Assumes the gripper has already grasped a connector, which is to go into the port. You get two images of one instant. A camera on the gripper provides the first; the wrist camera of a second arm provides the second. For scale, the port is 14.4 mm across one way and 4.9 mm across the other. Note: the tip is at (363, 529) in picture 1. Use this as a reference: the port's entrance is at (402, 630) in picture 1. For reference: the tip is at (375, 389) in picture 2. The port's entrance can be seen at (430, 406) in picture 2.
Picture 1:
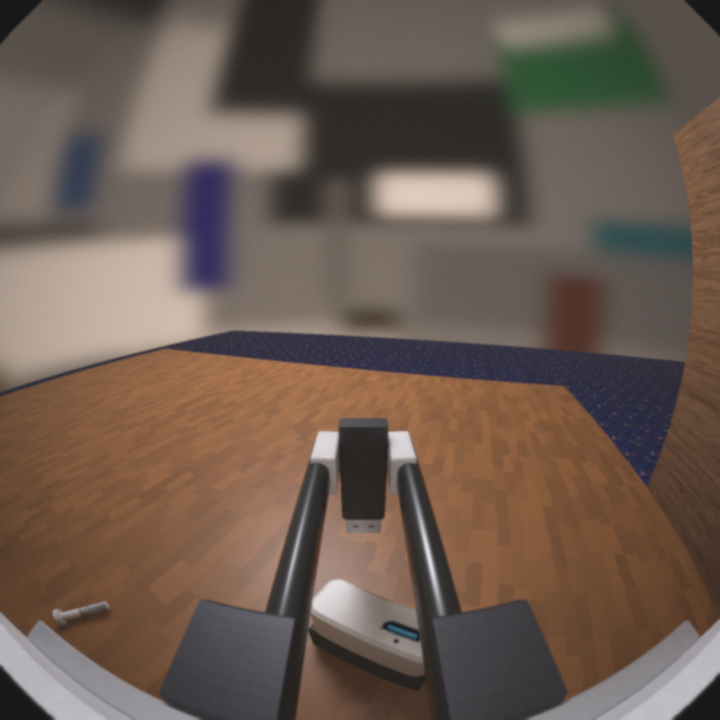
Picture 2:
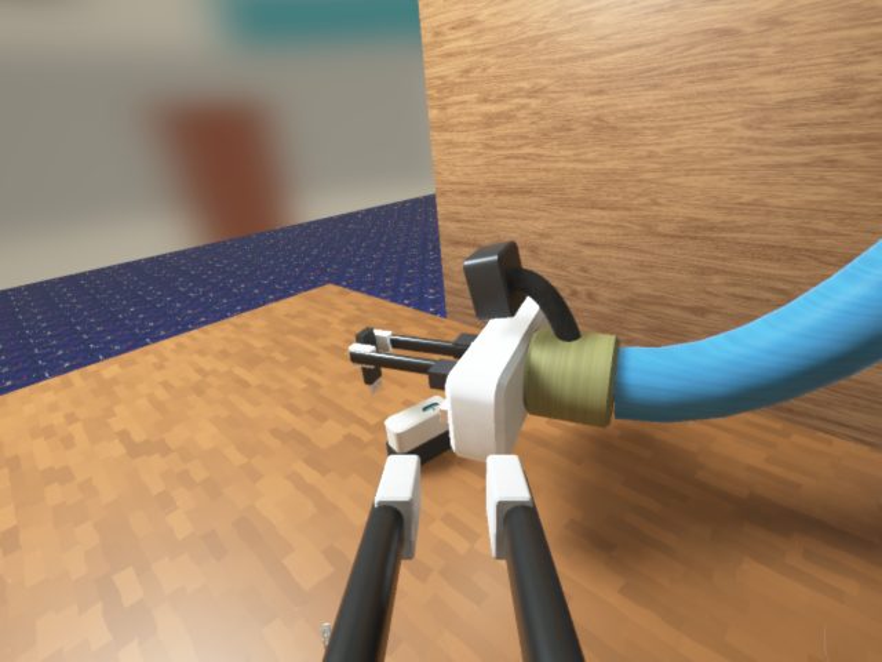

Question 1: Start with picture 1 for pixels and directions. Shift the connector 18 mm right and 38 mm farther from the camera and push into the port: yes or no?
No. That move goes the wrong way. Twist the connector 30° clockwise, as seen from its top. Shift the connector 18 mm right and 38 mm closer to the camera. Then guide it straight in.

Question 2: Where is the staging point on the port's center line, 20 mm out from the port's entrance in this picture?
(408, 606)

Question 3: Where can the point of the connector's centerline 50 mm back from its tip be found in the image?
(363, 423)

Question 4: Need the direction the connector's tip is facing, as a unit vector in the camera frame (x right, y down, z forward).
[0.00, 0.98, 0.22]

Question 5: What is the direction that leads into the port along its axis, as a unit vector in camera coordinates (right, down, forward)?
[0.00, 0.98, 0.22]

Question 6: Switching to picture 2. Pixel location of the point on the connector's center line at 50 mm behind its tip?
(364, 332)

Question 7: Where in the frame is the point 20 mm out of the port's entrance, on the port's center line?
(427, 385)

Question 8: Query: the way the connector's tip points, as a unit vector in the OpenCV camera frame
[0.07, 0.89, 0.45]

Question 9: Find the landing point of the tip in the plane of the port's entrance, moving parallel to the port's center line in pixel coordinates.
(378, 408)

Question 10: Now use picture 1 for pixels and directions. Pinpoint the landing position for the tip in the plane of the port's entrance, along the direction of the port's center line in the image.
(363, 555)
